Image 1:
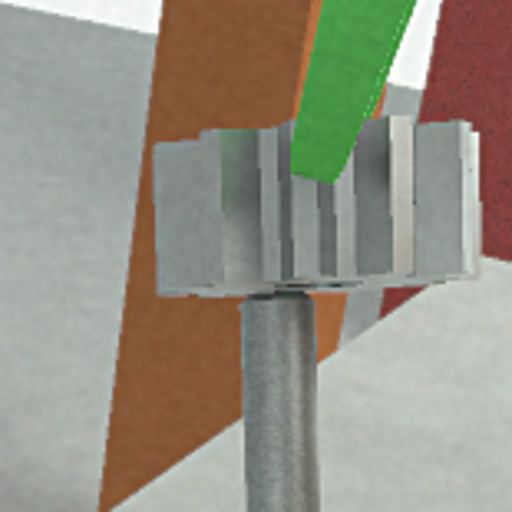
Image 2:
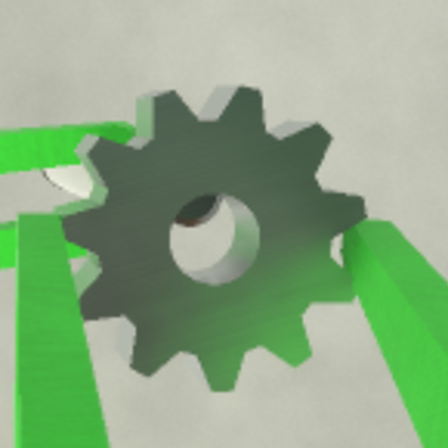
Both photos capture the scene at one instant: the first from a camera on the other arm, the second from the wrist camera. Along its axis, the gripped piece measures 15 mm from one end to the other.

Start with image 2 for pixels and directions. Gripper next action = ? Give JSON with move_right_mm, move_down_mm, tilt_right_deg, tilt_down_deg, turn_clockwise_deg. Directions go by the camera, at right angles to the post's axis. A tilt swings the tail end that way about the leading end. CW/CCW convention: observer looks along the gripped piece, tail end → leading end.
{"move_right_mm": -0.1, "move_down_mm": -4.1, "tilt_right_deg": 2, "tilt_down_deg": 0, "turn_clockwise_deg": 0}
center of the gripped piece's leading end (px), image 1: (315, 285)
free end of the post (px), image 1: (277, 293)
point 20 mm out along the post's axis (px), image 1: (272, 105)
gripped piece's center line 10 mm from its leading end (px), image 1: (313, 191)
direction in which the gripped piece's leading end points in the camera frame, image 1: [0.04, 0.99, 0.10]
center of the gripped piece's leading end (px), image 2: (192, 228)
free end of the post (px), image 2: (191, 194)
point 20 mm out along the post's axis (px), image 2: (226, 205)
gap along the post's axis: 0.7 mm
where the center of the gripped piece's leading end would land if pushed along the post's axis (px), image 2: (191, 228)
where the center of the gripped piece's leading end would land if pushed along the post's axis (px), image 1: (315, 291)
